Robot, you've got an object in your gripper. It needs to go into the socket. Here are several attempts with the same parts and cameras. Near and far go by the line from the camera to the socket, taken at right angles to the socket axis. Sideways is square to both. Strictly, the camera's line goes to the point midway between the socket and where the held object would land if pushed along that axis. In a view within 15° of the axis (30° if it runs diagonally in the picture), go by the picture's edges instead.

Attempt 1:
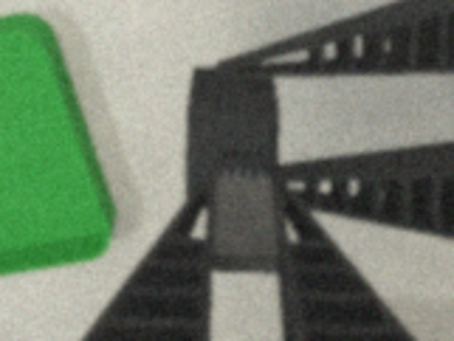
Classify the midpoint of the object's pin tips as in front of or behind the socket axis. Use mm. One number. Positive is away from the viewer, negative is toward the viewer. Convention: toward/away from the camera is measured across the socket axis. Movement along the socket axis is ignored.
0

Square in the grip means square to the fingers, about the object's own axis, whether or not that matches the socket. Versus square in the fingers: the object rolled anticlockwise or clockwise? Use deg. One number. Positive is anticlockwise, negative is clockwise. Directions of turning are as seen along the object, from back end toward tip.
0

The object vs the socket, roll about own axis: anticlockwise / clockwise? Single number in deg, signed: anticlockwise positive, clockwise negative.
0

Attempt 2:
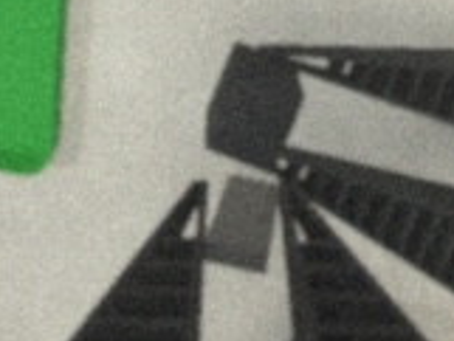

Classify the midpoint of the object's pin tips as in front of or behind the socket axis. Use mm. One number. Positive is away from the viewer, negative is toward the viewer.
-8

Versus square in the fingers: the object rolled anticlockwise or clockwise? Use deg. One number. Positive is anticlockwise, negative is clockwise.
-6

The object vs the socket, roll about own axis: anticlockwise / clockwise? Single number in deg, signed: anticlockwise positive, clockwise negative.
+15

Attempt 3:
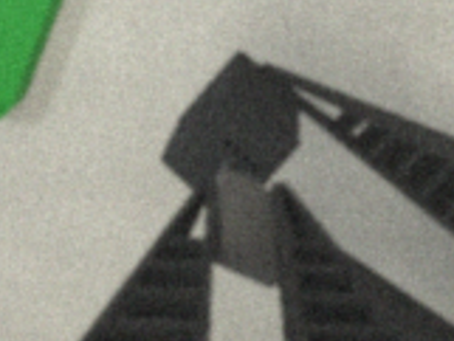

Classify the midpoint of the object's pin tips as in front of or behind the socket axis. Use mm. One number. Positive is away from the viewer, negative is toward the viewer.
+2

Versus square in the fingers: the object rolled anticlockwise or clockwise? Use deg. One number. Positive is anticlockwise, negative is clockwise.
-24

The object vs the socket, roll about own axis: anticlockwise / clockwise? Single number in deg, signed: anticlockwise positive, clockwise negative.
+15

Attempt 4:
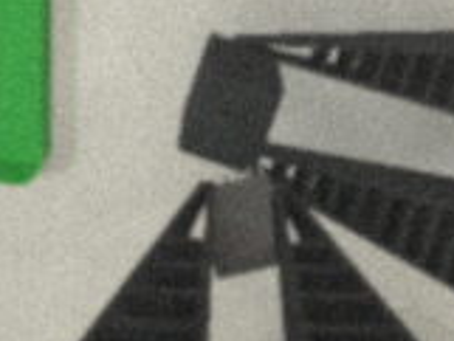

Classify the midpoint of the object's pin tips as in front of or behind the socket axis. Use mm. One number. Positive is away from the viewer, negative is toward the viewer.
0

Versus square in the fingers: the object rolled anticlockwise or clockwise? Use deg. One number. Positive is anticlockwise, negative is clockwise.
+15

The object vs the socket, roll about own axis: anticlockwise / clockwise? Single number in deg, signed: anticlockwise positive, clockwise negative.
+33

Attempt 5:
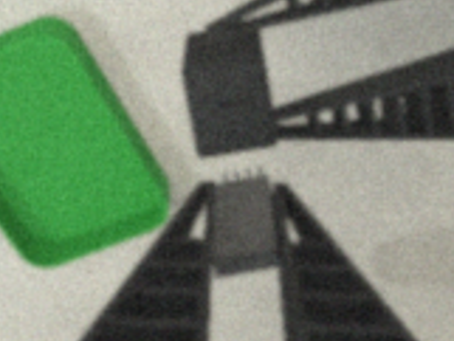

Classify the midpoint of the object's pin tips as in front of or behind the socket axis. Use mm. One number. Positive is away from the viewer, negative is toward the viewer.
+4

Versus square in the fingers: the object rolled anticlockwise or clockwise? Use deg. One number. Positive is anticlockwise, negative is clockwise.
+12

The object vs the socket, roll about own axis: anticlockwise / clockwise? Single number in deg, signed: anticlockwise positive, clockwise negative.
+1

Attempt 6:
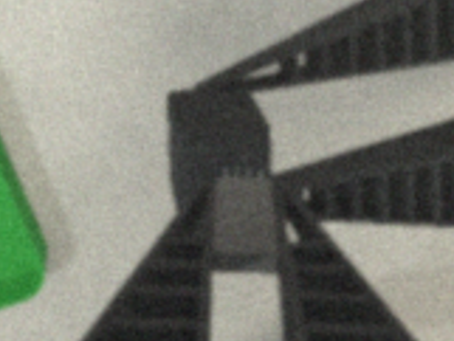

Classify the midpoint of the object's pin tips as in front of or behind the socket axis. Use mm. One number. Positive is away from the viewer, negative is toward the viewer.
-3

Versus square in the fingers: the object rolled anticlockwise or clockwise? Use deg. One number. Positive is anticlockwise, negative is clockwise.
0

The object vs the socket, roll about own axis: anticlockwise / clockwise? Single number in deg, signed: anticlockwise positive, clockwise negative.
-4

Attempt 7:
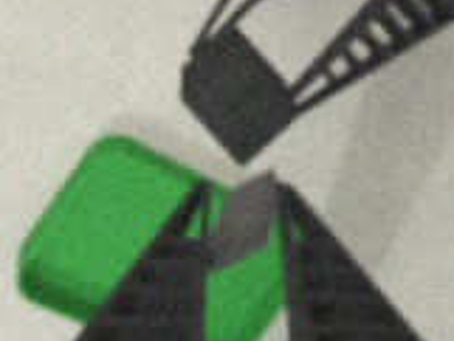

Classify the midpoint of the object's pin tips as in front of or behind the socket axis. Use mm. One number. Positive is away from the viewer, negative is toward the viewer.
+7

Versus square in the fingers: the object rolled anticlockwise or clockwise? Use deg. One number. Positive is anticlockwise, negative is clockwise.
+32

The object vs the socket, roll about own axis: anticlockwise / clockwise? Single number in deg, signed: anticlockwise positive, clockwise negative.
-11

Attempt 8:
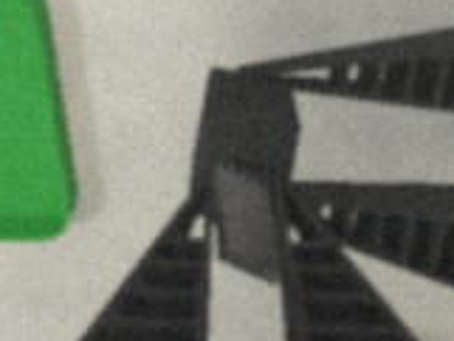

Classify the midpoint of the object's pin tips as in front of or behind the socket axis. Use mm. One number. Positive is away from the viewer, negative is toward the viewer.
+1

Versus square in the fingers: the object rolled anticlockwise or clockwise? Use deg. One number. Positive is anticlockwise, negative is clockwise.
-25

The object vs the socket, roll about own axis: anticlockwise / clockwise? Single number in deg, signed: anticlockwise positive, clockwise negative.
-16
